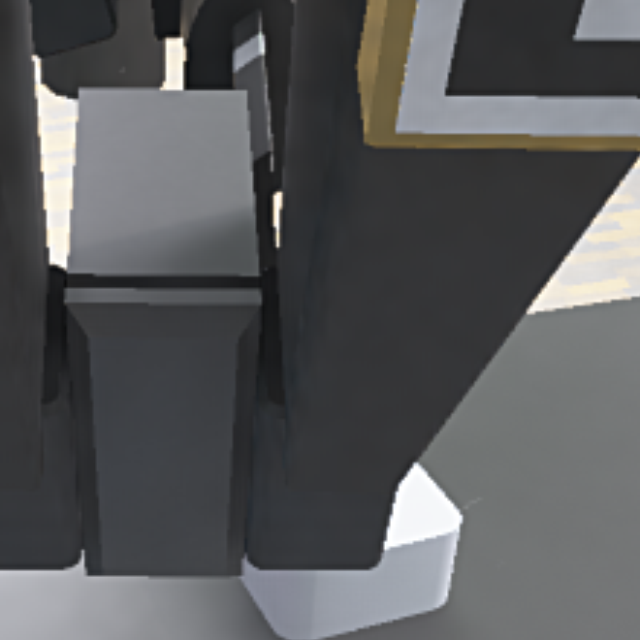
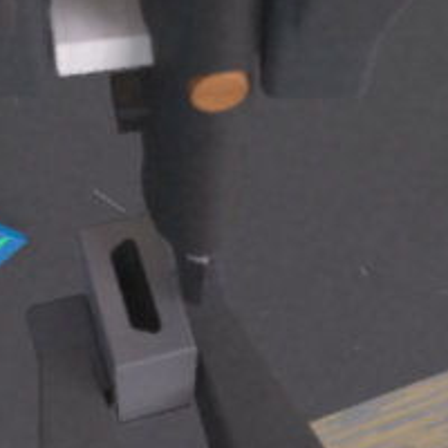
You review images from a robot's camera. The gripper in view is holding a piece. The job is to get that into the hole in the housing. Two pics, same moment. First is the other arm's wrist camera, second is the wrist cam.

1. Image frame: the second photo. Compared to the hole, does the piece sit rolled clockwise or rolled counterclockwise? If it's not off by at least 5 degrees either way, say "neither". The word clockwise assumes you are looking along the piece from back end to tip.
clockwise
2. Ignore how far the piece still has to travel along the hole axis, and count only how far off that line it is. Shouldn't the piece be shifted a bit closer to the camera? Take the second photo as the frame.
Yes
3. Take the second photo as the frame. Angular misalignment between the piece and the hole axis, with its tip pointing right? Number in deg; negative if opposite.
0
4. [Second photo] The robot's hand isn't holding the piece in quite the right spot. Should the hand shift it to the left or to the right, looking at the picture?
It should shift it to the left.
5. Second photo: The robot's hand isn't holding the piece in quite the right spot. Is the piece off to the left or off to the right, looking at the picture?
It's off to the right.
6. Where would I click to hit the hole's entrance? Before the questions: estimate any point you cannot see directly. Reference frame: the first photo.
[163, 238]
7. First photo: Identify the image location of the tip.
[260, 234]
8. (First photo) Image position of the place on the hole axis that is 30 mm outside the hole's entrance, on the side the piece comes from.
[162, 29]
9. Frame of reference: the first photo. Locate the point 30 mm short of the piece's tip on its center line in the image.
[244, 28]
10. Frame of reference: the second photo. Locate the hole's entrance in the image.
[134, 286]
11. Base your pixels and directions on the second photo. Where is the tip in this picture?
[184, 266]
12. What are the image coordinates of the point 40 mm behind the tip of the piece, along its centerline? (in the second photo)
[195, 69]
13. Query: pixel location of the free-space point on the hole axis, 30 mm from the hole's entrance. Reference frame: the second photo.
[128, 156]
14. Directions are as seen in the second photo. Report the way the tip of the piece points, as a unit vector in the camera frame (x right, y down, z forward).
[-0.02, 0.47, 0.88]
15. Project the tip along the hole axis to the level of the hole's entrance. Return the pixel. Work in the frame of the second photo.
[184, 270]
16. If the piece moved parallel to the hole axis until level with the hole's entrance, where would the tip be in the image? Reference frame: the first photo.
[260, 245]
